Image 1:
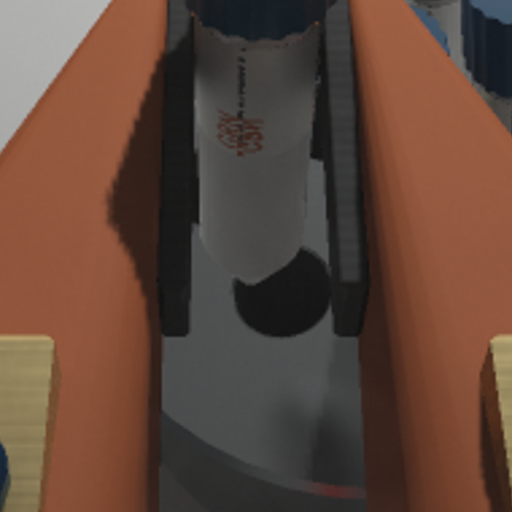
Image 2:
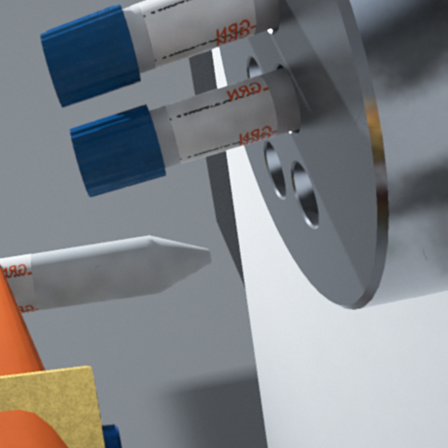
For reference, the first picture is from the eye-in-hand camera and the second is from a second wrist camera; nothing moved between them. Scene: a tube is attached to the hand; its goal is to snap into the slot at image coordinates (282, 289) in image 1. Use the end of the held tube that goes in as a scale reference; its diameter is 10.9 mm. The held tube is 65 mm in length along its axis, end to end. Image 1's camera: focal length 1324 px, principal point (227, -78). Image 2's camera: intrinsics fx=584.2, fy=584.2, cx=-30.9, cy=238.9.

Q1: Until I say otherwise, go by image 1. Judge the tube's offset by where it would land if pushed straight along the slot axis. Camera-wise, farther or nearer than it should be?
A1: Nearer

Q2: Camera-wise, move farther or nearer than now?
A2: Farther

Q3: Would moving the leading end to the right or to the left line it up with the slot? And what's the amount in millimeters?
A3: Right, 3.0 mm

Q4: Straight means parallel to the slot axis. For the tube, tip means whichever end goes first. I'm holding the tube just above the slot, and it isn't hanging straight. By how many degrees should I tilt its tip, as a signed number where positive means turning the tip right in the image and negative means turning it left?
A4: 9°
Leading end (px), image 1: (250, 273)
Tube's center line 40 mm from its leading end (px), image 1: (256, 55)
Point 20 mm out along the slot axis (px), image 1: (260, 208)
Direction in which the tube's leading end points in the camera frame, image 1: [0.00, 0.67, 0.74]
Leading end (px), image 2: (209, 256)
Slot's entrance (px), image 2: (304, 194)
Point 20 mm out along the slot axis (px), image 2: (190, 224)
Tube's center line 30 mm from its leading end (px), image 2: (46, 280)
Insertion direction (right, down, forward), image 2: [0.92, -0.26, -0.28]
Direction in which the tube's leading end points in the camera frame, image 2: [0.97, -0.16, -0.18]
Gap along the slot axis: 18.7 mm
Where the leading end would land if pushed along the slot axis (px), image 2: (320, 228)
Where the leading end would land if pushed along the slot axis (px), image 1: (272, 345)

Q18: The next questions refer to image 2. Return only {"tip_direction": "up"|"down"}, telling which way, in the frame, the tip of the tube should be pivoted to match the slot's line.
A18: {"tip_direction": "up"}

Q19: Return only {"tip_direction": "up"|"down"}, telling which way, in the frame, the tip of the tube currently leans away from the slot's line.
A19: {"tip_direction": "down"}
